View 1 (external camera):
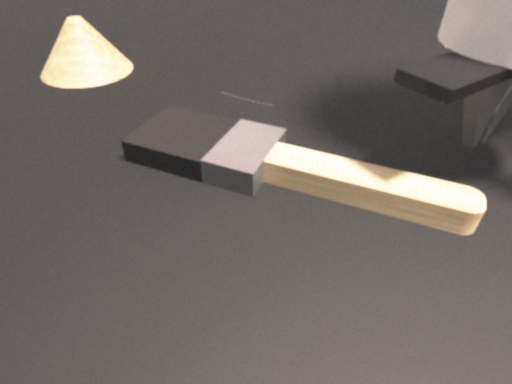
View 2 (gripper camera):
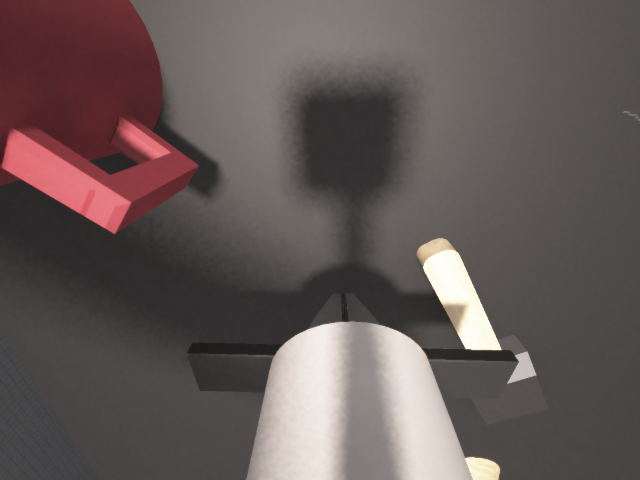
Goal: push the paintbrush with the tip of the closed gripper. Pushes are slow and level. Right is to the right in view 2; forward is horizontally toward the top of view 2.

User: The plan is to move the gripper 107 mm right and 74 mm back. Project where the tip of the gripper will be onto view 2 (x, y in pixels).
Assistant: (494, 382)

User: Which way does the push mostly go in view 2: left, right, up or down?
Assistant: right

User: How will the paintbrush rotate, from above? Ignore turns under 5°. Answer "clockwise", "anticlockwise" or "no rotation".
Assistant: anticlockwise

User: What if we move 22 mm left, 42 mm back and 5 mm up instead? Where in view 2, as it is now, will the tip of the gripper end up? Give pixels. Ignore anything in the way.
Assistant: (305, 353)

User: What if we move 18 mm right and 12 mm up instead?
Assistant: (378, 312)

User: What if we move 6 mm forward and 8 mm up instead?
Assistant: (344, 297)

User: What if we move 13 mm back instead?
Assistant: (342, 313)

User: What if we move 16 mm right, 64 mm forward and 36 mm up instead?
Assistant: (405, 219)
